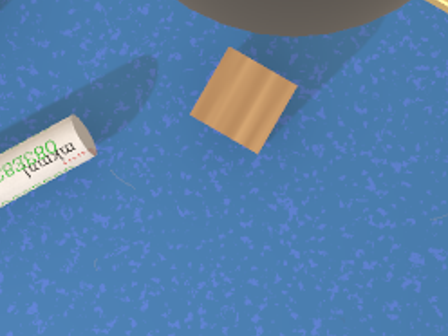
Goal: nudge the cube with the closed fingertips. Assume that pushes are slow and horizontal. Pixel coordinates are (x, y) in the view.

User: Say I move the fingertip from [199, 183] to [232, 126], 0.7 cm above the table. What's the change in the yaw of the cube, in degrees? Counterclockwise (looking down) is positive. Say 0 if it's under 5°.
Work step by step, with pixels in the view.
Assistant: In the view, it goes mostly up.
The center of mass is at [244, 101].
The push's line passes through the center of mass.
Pushing up, through the center of mass, slides it with almost no turn.
Answer: 0
